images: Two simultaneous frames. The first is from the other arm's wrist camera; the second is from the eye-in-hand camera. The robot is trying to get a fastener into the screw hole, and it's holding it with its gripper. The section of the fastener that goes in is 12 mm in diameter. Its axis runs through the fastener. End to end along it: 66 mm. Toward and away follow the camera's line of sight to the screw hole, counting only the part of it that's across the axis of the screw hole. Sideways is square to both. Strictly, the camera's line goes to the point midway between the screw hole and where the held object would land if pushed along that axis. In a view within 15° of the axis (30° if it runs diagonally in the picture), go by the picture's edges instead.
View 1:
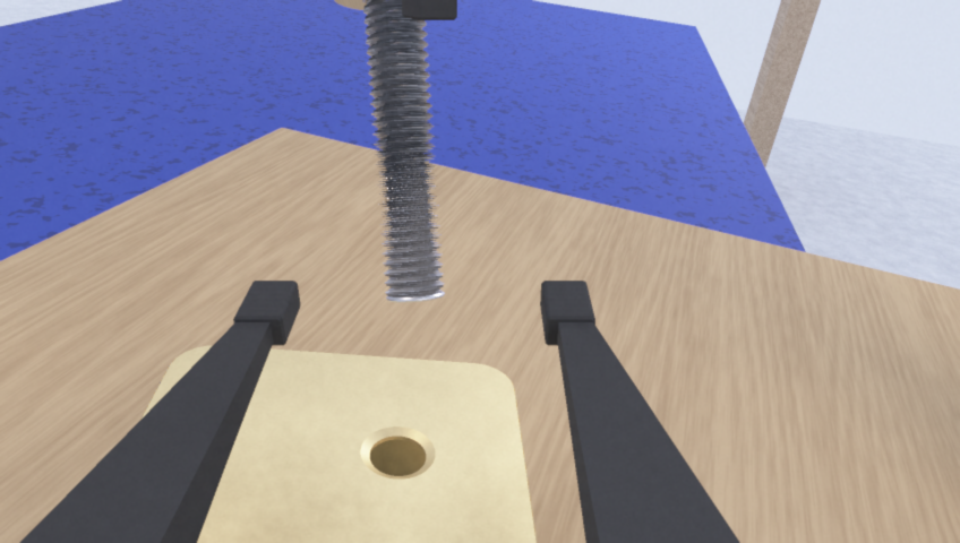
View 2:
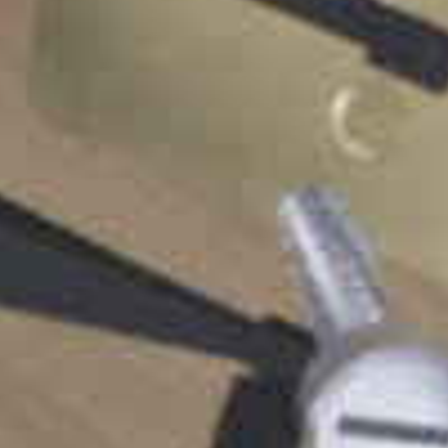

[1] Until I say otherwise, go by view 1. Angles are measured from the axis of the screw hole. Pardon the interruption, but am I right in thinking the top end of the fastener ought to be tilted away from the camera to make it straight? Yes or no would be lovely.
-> No

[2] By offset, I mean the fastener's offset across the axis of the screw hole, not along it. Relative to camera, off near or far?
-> Near

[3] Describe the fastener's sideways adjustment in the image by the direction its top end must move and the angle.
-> Right, 9.4°
